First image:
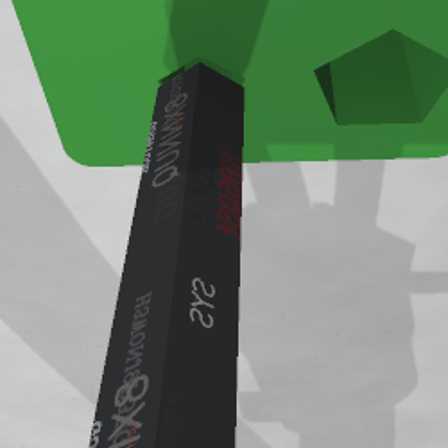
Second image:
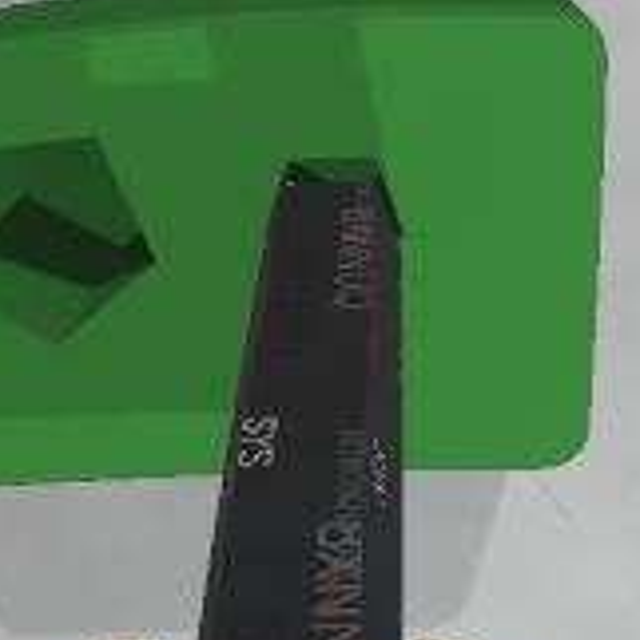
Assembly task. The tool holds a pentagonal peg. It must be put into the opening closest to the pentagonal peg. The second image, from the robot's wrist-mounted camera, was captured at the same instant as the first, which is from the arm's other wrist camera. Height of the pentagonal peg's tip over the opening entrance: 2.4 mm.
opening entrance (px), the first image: (203, 89)
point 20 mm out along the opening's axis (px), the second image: (320, 269)
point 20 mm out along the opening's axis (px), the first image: (198, 170)
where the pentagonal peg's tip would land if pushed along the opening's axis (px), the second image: (332, 224)
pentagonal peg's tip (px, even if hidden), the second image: (331, 230)
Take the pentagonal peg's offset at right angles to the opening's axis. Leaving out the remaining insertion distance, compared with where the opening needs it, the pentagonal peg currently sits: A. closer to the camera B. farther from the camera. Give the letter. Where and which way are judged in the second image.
B
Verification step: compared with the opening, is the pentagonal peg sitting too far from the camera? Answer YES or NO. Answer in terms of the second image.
YES
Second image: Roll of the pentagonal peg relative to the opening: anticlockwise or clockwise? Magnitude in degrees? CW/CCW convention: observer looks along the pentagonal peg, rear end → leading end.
2 degrees clockwise
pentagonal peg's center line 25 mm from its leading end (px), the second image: (321, 337)
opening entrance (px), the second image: (331, 216)
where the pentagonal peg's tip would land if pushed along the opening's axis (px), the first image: (202, 86)
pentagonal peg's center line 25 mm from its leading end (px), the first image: (192, 185)
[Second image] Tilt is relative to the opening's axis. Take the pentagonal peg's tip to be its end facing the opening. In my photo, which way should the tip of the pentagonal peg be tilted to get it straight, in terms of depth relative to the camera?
Away from the camera
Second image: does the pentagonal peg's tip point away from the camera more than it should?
no
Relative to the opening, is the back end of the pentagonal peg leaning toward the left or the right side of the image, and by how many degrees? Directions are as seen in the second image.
Toward the right side, 3 degrees
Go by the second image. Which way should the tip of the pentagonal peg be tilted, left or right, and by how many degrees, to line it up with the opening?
Right, 3 degrees
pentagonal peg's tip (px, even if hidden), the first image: (202, 95)
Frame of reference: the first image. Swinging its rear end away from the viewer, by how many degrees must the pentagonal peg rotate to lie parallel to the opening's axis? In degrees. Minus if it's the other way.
10
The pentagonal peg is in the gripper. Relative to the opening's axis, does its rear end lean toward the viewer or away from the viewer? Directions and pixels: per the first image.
toward
